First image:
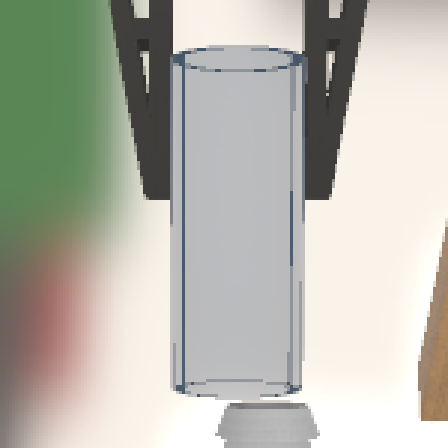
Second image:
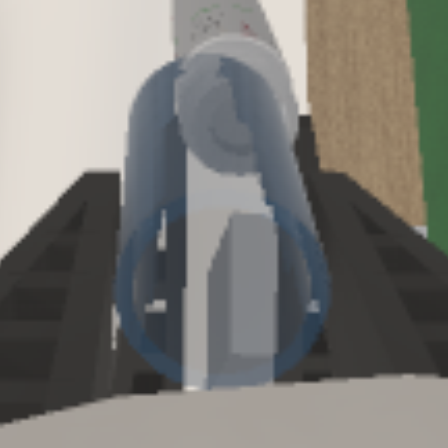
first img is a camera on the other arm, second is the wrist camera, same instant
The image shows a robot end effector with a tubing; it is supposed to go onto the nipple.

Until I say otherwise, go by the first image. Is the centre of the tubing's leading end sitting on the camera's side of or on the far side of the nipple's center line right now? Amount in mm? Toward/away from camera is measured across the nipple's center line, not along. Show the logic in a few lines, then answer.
The first image: leading end at [236, 389], nipple at [267, 405]
The second image: leading end at [205, 127], nipple at [241, 126]
Let g be the gap along the axis, d the offset away from the first image's camera, and s the offset to the right in the first image
s ≈ -4.4 mm
In the first image it looks 2.4 mm out along the axis: 0.99 g + 0.1 d = 2.4
In the second image it looks -0.7 mm out along the axis: 0.25 g - 0.94 d + 0.22 s = -0.7
Solving: g = 2.4 mm, d = 0.4 mm
Answer: far side, 0.4 mm
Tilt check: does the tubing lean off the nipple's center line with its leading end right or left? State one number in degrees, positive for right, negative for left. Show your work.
Leading end at [236, 389]
30 mm back along its center line: [237, 177]
If it were straight, that would be at [236, 178]
The difference has a component of 1.0 px right
At about 7.07 px/mm, that's 1.0 / 7.07 = 0.1 mm
Its tail end leans asin(0.1 / 30) = 0° that way
Answer: 0
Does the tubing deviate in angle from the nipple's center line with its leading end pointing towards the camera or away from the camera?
away
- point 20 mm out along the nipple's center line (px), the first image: [267, 265]
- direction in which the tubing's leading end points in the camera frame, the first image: [0.00, 0.99, 0.10]
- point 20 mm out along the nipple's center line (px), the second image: [251, 172]
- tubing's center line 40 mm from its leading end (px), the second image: [219, 262]
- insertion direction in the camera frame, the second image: [0.02, -0.09, 1.00]
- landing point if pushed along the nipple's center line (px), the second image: [205, 123]
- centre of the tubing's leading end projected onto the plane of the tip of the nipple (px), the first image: [236, 405]
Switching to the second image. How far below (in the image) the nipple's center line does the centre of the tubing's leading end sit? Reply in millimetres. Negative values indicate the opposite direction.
-0.4
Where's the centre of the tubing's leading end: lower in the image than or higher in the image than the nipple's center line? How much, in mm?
higher, 0.4 mm
